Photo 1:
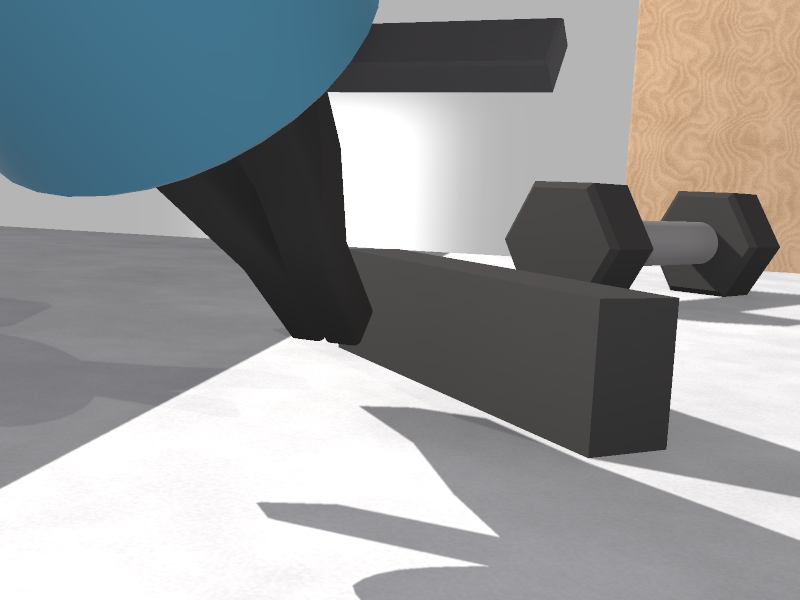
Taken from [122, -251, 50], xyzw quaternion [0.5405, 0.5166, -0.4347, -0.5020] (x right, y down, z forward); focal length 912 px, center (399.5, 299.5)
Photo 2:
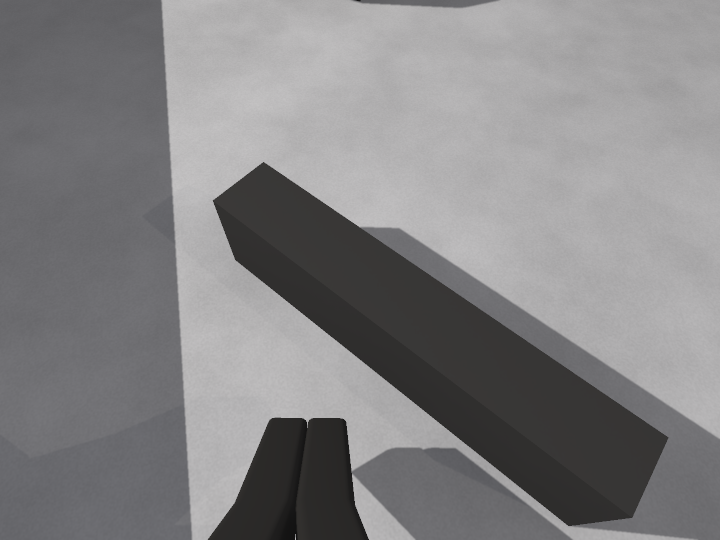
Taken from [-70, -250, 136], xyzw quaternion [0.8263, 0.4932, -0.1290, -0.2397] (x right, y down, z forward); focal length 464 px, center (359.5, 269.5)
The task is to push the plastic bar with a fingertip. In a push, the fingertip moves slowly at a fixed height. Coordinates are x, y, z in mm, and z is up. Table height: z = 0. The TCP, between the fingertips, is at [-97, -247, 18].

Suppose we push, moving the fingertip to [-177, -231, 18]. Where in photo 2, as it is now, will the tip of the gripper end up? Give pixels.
[247, 190]

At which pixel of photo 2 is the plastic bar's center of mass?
[403, 328]

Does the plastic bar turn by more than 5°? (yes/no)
yes
